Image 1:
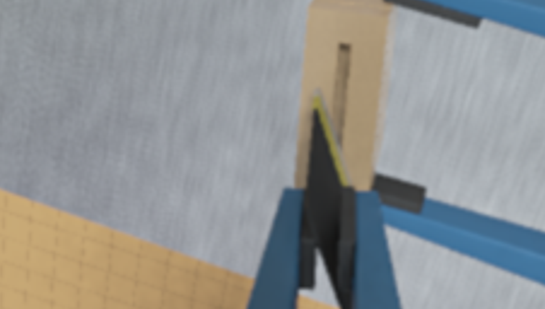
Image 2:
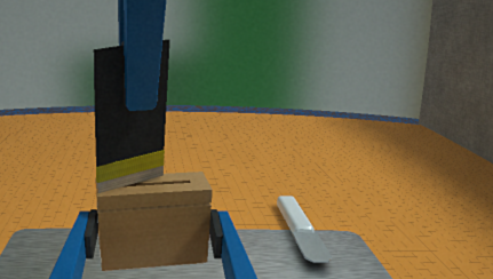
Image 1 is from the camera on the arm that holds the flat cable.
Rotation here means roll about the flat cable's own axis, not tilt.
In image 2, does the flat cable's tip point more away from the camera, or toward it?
away
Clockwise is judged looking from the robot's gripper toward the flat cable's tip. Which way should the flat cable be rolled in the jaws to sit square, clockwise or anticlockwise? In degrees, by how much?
19° clockwise
